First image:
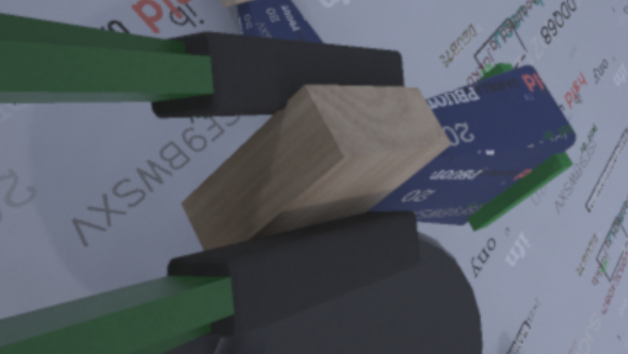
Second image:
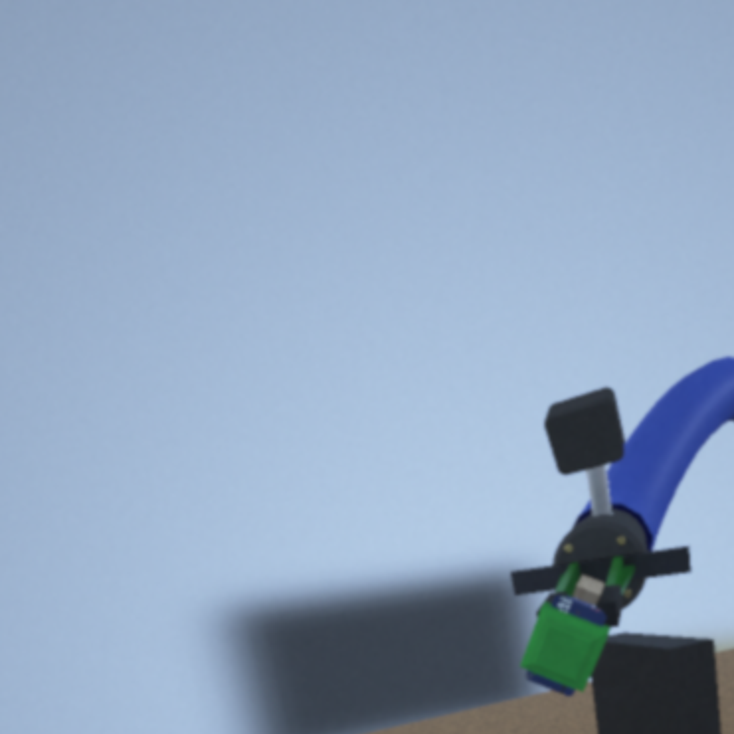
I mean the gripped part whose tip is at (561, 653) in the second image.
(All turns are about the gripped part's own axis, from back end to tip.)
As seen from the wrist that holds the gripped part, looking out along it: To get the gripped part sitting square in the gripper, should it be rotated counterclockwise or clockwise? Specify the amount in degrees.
30 degrees clockwise

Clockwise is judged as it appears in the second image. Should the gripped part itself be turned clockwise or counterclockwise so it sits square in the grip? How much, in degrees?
30 degrees counterclockwise

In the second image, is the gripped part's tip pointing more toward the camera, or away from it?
toward

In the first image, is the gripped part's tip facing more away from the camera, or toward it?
away

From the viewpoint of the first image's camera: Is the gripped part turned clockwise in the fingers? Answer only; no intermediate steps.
no
